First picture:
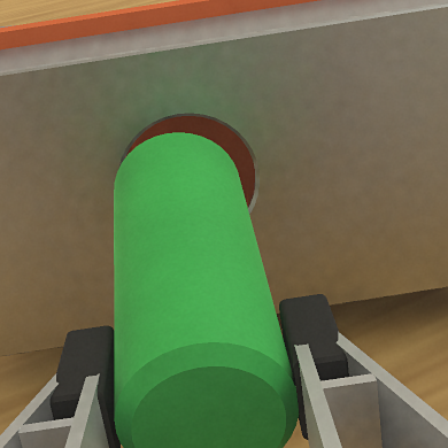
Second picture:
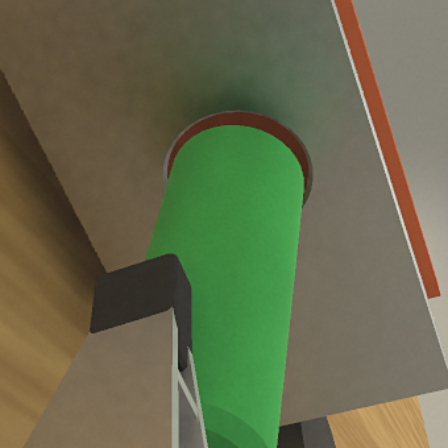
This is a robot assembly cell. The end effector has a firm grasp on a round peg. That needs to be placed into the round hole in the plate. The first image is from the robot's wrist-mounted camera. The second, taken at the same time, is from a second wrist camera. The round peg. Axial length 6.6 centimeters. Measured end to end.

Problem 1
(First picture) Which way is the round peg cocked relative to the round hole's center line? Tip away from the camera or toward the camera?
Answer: toward
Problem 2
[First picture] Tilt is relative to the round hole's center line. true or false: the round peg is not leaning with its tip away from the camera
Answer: true
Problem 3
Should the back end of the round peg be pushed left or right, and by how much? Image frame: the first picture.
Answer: Left, 1.8°
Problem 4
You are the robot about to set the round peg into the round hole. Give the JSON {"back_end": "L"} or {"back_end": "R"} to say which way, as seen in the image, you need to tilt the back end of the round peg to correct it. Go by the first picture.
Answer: {"back_end": "L"}
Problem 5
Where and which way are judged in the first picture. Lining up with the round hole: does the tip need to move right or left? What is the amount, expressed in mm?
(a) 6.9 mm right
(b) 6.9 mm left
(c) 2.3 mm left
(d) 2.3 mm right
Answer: d
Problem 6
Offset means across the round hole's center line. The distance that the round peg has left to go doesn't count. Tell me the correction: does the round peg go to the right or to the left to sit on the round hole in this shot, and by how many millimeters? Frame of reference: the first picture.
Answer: To the right, 2.3 millimeters
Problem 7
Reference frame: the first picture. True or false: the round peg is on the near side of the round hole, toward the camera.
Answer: True
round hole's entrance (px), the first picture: [189, 182]
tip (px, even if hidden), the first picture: [177, 186]
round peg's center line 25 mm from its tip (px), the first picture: [186, 256]
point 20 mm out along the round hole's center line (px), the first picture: [193, 224]
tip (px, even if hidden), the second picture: [238, 175]
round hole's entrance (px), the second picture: [237, 177]
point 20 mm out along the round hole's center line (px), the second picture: [235, 240]
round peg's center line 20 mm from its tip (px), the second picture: [224, 246]
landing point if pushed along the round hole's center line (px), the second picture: [238, 165]
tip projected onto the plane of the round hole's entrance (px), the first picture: [176, 180]
